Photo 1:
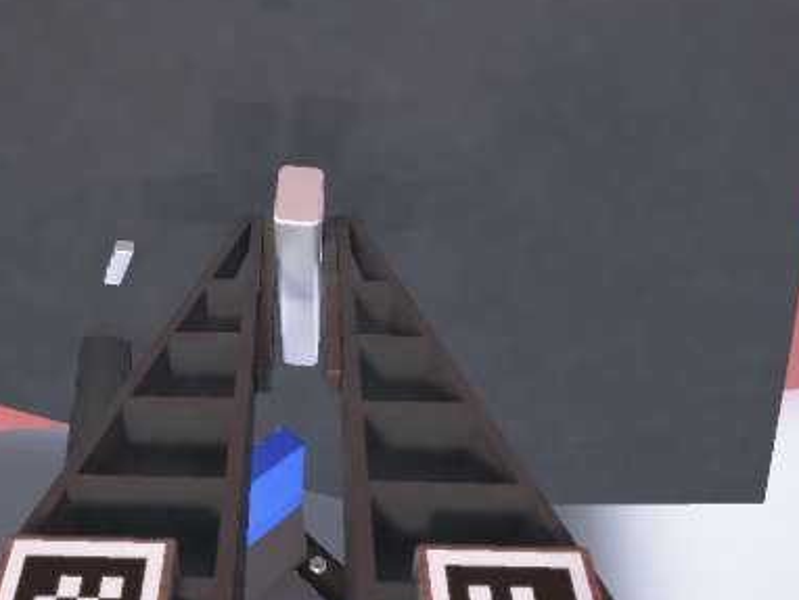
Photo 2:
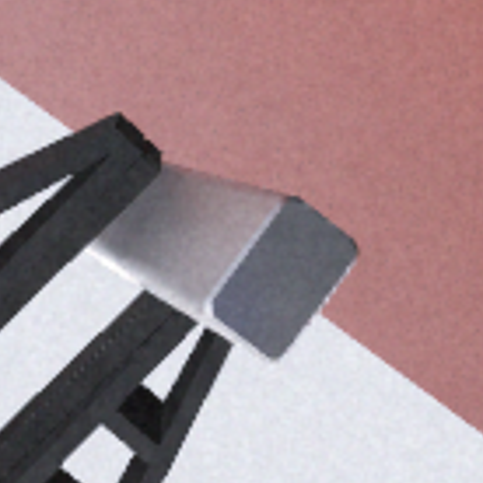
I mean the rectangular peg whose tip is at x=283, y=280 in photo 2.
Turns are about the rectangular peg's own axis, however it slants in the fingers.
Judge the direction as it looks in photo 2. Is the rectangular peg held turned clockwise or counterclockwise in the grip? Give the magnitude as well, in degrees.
4° counterclockwise

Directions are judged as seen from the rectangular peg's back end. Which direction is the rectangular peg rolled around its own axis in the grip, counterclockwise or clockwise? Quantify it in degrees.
4° clockwise
